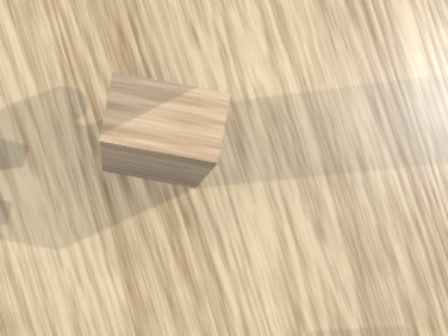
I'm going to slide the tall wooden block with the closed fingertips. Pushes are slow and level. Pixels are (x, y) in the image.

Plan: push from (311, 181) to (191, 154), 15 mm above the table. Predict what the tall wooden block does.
It slides along with almost no turn.
